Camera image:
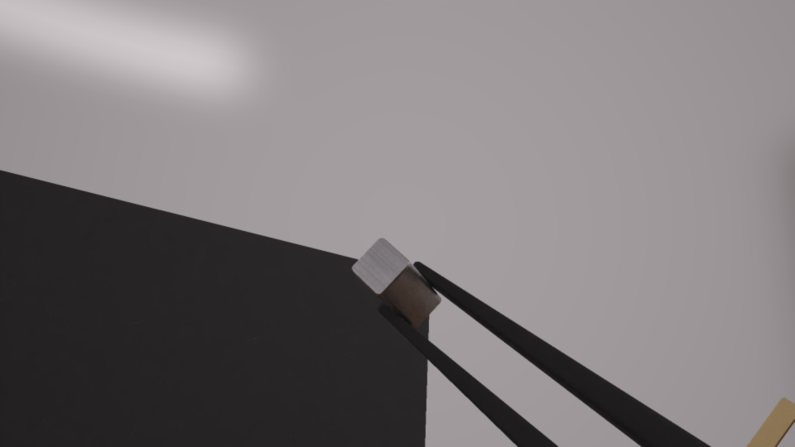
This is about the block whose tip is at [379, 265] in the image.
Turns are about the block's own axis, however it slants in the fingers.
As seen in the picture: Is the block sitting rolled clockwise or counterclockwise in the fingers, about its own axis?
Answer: clockwise
